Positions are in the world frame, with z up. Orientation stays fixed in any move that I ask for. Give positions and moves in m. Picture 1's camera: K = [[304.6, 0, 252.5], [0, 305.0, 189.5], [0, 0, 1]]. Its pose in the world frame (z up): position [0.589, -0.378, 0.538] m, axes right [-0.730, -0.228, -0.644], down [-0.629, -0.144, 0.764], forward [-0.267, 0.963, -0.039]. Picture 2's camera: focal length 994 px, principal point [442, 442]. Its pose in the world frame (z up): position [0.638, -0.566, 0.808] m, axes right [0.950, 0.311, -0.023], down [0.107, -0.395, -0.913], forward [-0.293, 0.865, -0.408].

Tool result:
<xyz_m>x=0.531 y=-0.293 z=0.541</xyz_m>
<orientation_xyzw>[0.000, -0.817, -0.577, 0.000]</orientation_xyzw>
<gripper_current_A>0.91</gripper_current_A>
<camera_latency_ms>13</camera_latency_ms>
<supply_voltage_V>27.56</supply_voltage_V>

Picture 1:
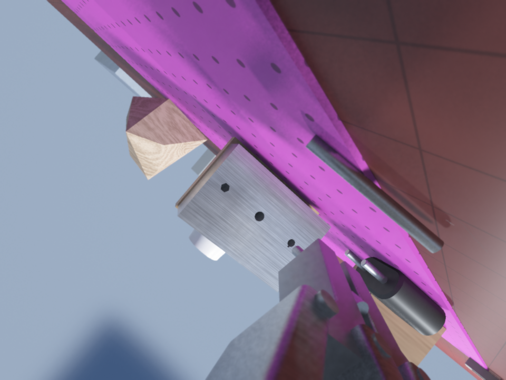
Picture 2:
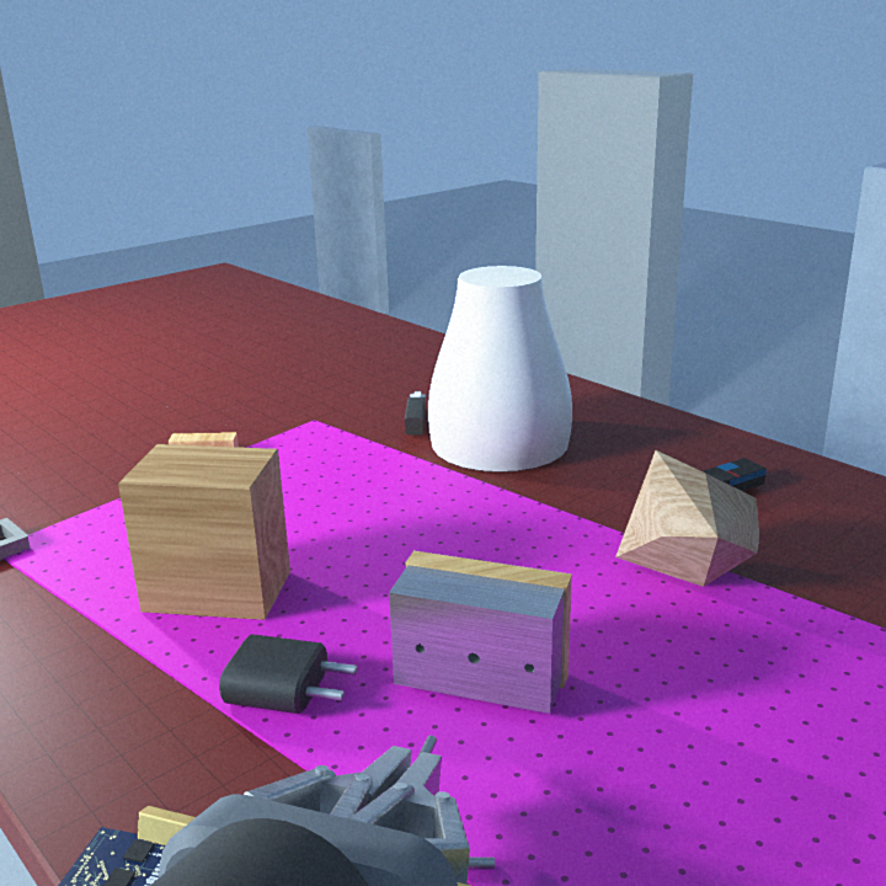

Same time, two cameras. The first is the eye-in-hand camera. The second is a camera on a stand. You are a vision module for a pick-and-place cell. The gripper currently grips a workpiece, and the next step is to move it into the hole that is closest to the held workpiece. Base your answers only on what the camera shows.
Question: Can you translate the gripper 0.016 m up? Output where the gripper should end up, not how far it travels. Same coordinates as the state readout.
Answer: x=0.531 y=-0.293 z=0.557

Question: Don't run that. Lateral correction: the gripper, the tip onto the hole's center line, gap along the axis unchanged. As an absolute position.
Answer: x=0.532 y=-0.293 z=0.541
